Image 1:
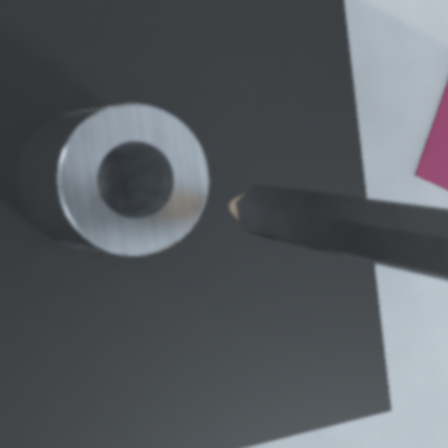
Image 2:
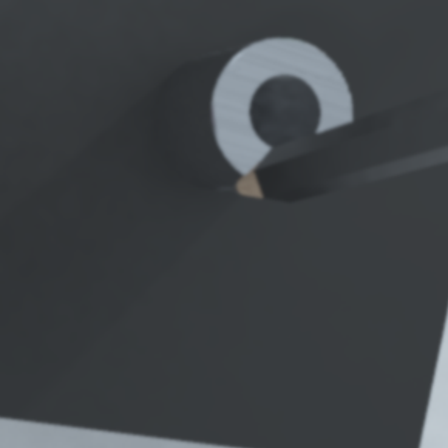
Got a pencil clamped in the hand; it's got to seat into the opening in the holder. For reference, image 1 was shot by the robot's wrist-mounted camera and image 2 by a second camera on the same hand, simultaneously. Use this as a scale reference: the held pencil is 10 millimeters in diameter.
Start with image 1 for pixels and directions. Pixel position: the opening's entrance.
[136, 179]

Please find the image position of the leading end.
[230, 205]

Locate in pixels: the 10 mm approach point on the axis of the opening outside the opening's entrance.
[154, 180]

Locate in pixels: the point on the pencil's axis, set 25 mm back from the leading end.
[270, 212]

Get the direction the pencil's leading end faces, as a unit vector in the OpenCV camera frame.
[-0.49, -0.07, 0.87]

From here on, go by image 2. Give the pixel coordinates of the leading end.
[234, 189]

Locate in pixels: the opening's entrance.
[285, 112]

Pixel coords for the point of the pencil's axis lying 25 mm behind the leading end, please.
[295, 171]

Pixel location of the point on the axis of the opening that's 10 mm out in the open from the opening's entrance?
[309, 109]

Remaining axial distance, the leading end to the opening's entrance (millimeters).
2.3 mm

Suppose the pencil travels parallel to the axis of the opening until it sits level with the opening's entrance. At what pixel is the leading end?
[228, 189]

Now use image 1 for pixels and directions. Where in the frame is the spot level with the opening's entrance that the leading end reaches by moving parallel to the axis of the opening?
[225, 205]

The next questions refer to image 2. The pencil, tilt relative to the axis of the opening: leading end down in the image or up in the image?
down

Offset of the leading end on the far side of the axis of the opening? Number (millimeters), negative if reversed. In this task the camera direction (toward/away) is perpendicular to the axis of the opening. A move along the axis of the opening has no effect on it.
-12.4
